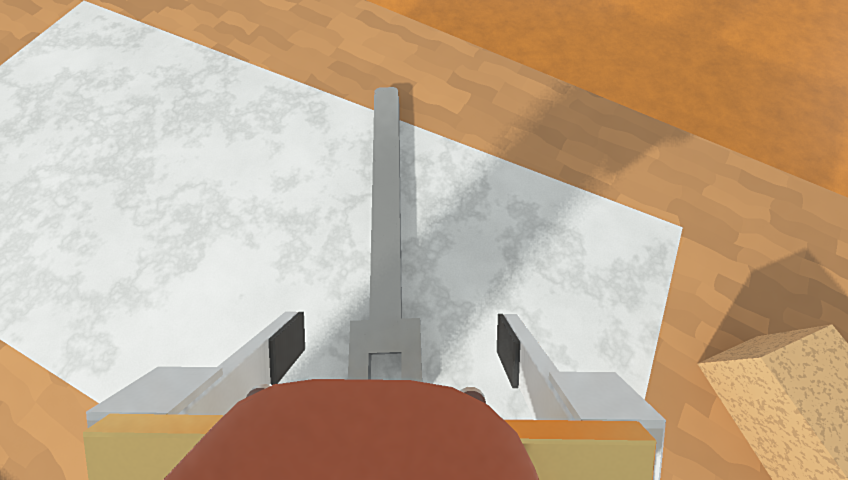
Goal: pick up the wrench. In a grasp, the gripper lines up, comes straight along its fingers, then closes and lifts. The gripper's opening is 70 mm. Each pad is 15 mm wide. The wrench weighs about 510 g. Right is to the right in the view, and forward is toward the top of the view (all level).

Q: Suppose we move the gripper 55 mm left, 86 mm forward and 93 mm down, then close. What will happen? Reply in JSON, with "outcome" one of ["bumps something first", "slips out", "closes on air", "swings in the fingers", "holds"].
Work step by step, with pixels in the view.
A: Open fingertips: (285, 226) and (384, 227)
Their height above the table: 12 mm
Way in: a finger hits the wrench at (386, 237).
Answer: {"outcome": "bumps something first"}
